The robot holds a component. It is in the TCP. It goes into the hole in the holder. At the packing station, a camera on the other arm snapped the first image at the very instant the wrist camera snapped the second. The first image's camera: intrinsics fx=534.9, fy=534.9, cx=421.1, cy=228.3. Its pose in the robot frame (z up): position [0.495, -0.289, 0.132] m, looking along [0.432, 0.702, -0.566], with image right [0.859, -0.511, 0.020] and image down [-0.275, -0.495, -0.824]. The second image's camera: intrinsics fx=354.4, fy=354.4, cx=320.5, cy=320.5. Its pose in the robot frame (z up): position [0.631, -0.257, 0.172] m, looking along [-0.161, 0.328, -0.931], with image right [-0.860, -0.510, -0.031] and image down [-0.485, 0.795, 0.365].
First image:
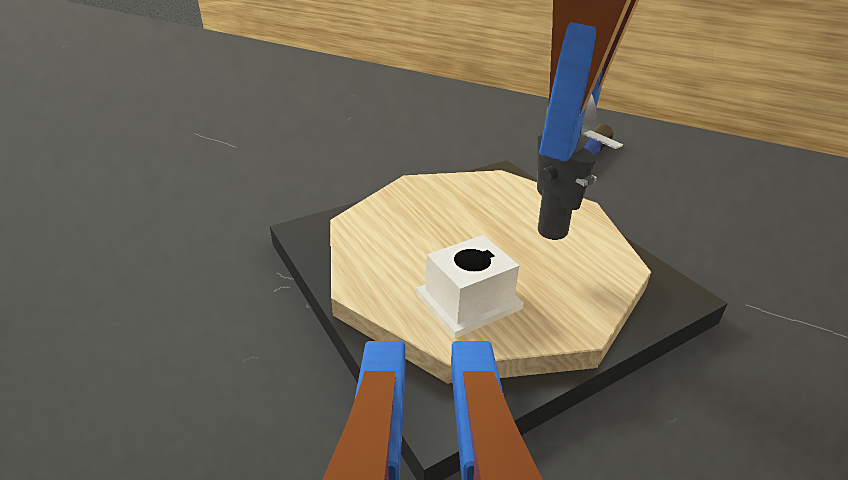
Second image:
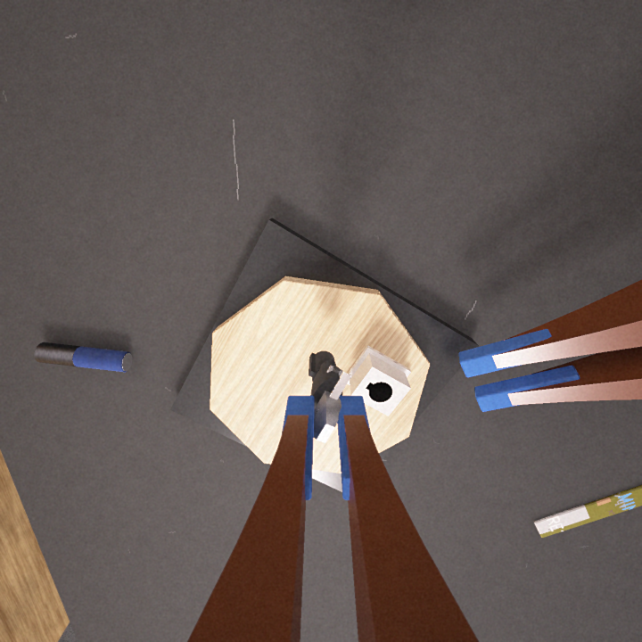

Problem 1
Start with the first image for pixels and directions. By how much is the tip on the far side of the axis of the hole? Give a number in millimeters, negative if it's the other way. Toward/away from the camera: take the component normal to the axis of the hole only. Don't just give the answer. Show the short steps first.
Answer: The first image: tip at [552, 231], hole at [472, 259]
The second image: tip at [323, 360], hole at [380, 392]
Let g be the gap along the axis, d the offset away from the first image's camera, and s the offset to the right in the first image
s ≈ 21.5 mm
In the first image it looks 11.0 mm out along the axis: 0.79 g + 0.61 d - 0.05 s = 11.0
In the second image it looks -20.1 mm across the axis (right is positive): -1.0 d - 0.02 s = -20.1
Solving: g = 0.1 mm, d = 19.7 mm
Final answer: 19.7

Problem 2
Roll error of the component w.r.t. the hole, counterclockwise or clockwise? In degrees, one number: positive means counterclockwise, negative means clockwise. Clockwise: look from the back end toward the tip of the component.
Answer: 5

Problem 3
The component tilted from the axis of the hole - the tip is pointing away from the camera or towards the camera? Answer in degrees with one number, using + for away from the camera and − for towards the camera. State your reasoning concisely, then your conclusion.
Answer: Tip at [552, 231]
20 mm back along its center line: [561, 173]
If it were straight, that would be at [564, 172]
The difference has a component of 1.0 px towards the camera
At about 1.66 px/mm, that's 1.0 / 1.66 = 0.6 mm
Its back end leans asin(0.6 / 20) = 2° that way, so its tip points away from the camera
Final answer: 2

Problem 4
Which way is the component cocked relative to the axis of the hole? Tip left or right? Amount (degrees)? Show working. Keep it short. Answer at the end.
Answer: Tip at [552, 231]
20 mm back along its center line: [561, 173]
If it were straight, that would be at [564, 172]
The difference has a component of 2.3 px left
At about 3.67 px/mm, that's 2.3 / 3.67 = 0.6 mm
Its back end leans asin(0.6 / 20) = 2° that way, so its tip points right
Final answer: Right, 2°
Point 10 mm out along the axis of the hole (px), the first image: [475, 230]
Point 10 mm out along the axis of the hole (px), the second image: [383, 405]
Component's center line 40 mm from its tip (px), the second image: [325, 422]
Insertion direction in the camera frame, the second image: [0.03, -0.36, 0.93]
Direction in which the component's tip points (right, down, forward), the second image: [-0.01, -0.39, 0.92]
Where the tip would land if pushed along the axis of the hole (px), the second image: [323, 359]
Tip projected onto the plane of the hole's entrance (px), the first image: [552, 232]
